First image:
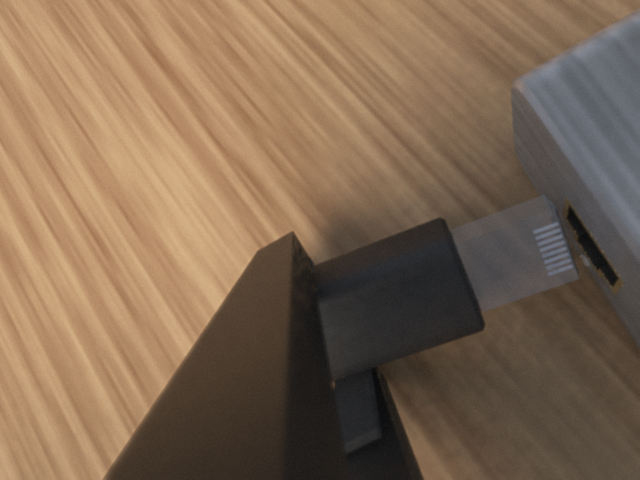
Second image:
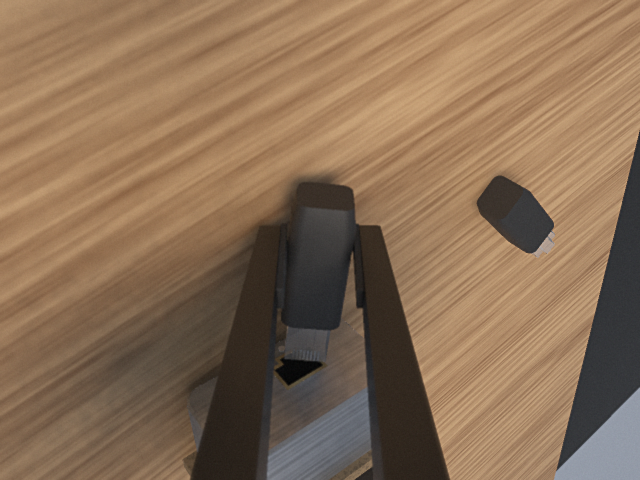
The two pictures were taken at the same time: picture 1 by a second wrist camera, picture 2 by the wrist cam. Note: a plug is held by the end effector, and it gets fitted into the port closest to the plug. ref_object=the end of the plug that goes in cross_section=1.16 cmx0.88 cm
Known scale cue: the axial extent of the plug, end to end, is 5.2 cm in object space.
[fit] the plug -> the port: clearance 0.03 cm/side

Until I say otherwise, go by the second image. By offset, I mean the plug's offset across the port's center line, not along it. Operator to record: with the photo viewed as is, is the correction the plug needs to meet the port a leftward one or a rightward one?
Leftward
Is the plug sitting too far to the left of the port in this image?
No
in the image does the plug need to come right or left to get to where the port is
left
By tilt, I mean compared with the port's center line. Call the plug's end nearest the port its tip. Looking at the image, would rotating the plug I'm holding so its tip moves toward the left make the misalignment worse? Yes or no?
Yes
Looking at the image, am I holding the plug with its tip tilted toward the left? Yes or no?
Yes
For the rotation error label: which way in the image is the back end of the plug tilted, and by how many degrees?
Right, 6.5°
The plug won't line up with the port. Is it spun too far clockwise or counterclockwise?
It's spun 37.2° too far clockwise.
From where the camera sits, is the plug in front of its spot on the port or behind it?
behind
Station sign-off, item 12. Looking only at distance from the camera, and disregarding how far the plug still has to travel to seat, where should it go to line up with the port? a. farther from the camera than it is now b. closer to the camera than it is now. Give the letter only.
b
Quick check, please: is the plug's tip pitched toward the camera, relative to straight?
Yes
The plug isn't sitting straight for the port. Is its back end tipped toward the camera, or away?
Away
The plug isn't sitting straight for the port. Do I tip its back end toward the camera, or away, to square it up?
Toward
